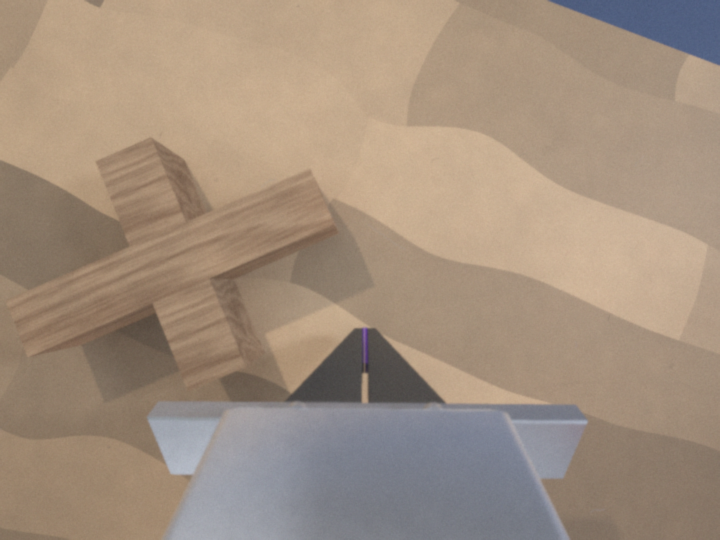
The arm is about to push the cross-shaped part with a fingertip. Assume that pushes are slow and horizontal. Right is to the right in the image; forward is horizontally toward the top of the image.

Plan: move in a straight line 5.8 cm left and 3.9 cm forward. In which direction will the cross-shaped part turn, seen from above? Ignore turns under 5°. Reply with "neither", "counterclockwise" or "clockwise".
counterclockwise
